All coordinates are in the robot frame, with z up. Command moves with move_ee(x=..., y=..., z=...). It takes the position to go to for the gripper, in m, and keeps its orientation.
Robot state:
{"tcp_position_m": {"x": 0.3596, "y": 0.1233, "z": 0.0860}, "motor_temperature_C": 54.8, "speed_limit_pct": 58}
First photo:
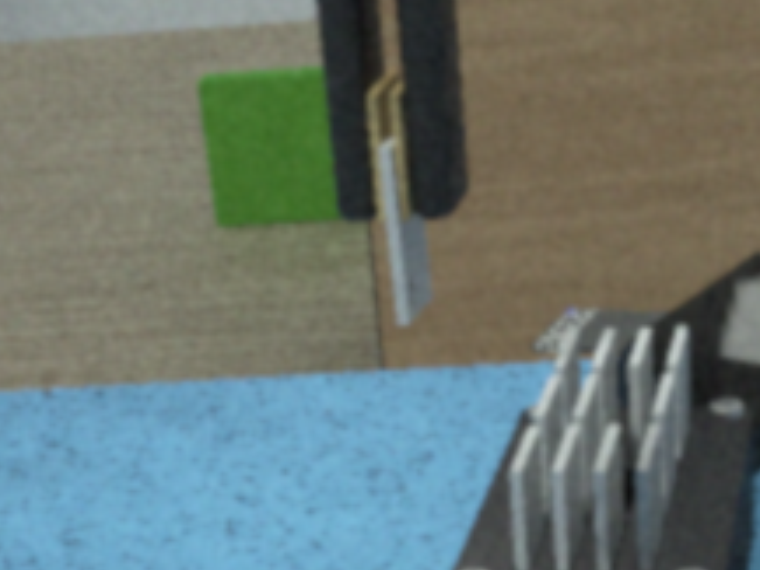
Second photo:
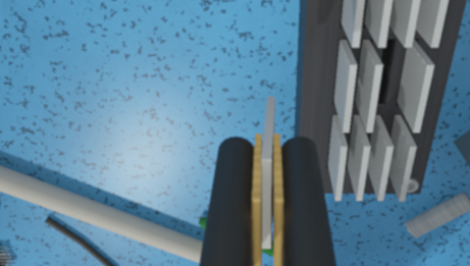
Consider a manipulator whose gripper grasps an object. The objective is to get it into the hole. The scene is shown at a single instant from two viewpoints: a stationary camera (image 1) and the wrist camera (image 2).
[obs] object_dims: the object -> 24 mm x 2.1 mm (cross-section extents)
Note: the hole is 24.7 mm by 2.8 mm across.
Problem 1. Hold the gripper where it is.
move_ee(x=0.3596, y=0.1233, z=0.0860)
